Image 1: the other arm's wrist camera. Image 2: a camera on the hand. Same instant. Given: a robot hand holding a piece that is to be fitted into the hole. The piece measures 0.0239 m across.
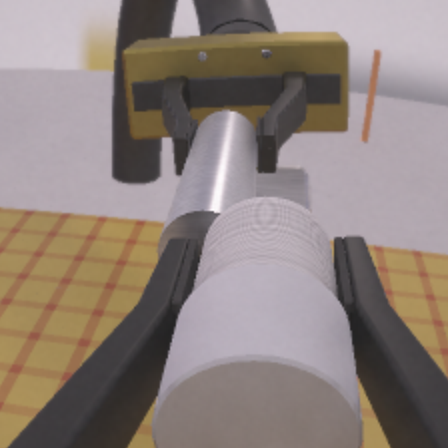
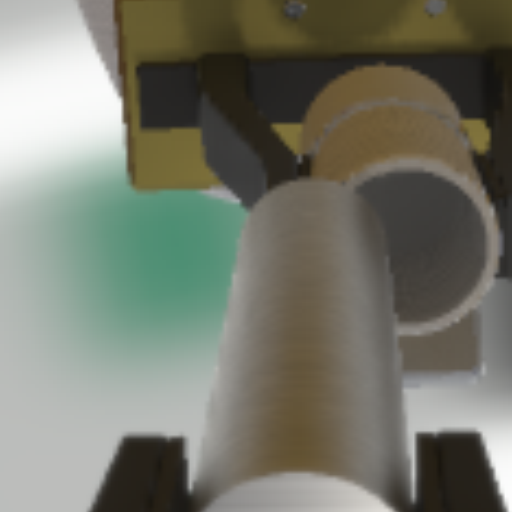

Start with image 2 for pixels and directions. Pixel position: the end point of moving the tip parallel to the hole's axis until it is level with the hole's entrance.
[312, 245]

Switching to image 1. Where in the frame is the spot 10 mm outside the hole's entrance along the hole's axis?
[268, 237]

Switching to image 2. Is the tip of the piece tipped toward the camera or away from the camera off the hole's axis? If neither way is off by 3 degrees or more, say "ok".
ok

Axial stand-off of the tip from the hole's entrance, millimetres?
2 mm

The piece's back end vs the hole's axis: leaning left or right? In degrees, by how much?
Left, 1 degree

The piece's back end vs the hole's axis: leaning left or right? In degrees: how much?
Left, 1 degree

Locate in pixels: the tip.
[313, 250]

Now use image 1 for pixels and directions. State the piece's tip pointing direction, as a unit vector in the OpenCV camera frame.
[-0.08, 0.51, -0.86]

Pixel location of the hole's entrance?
[267, 255]

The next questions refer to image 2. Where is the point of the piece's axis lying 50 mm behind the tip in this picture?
[308, 376]

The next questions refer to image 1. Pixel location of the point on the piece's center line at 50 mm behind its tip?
[218, 184]

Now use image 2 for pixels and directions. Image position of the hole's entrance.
[407, 248]

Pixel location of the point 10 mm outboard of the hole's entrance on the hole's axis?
[412, 270]

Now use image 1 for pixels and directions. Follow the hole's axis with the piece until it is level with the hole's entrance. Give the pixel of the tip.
[204, 259]

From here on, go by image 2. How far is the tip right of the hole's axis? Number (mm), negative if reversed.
-15

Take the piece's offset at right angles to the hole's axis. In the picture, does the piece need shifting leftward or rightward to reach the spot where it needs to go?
It needs shifting rightward.

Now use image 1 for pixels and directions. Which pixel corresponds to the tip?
[205, 254]

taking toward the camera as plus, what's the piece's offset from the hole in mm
-4 mm

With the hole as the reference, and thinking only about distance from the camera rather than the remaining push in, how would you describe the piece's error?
Further from the camera than the target
